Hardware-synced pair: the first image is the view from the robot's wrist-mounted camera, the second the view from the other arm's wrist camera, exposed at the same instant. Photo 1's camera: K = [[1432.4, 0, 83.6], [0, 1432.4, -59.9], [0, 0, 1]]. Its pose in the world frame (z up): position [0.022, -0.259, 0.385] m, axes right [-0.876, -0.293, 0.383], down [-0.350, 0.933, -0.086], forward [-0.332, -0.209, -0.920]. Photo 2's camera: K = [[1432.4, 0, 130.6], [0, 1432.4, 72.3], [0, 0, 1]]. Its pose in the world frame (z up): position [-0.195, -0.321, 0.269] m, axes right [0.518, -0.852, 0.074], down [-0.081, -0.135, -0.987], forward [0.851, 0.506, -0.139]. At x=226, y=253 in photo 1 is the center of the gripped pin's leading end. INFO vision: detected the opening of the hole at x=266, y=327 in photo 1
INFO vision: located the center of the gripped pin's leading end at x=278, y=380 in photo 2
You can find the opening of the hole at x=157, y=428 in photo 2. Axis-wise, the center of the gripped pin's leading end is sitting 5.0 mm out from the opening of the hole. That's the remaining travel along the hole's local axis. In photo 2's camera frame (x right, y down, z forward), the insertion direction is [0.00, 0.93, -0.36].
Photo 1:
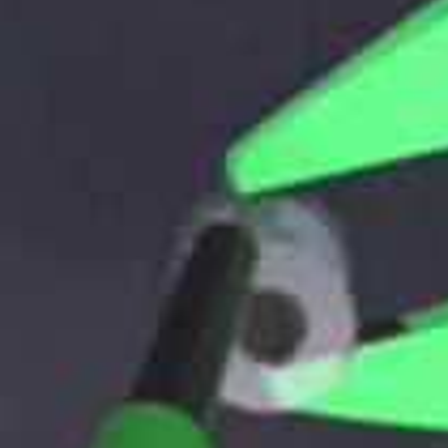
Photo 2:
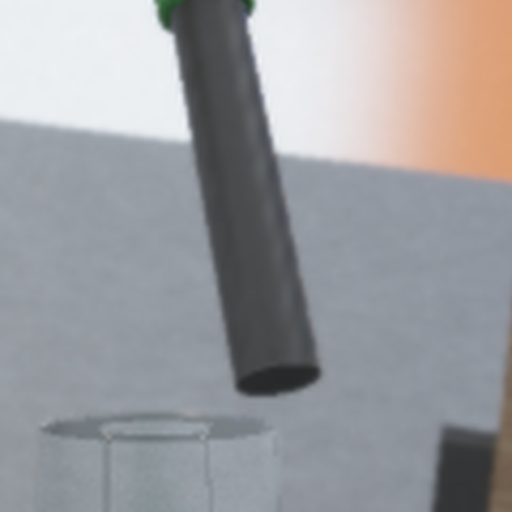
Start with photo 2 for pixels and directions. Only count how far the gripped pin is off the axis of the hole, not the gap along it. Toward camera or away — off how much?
4.1 mm away from the camera.
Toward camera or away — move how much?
4.1 mm toward the camera.
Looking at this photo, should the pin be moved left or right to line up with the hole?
It should be moved left.
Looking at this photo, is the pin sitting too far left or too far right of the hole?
It's sitting too far right.
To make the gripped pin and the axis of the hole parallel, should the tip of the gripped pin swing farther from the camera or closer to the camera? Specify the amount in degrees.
farther, 10°
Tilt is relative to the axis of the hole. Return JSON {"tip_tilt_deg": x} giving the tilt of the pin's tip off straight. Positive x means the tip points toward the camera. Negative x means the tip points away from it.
{"tip_tilt_deg": 10}
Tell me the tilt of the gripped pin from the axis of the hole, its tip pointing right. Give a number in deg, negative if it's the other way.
8
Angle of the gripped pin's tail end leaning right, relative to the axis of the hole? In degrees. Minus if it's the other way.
-8
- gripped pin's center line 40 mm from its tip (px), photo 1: x=164, y=427
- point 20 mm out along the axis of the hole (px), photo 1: x=272, y=386
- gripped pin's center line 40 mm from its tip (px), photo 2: x=213, y=47
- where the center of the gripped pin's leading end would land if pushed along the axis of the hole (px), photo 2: x=280, y=432
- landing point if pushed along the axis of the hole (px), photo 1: x=225, y=242
